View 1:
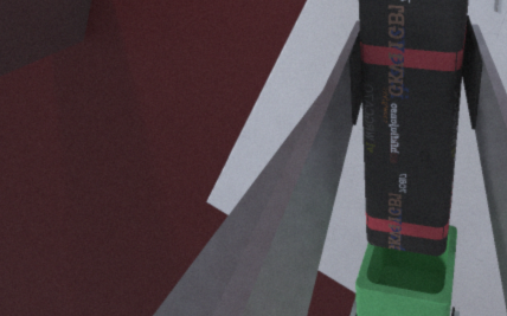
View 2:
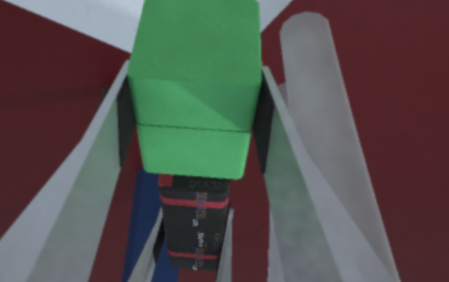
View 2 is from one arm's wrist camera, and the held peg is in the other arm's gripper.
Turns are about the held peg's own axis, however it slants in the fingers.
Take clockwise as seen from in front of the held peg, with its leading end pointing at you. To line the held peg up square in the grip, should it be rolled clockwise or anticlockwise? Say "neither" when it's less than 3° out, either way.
Clockwise

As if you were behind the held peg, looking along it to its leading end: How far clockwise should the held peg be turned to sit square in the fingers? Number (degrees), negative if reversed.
-8
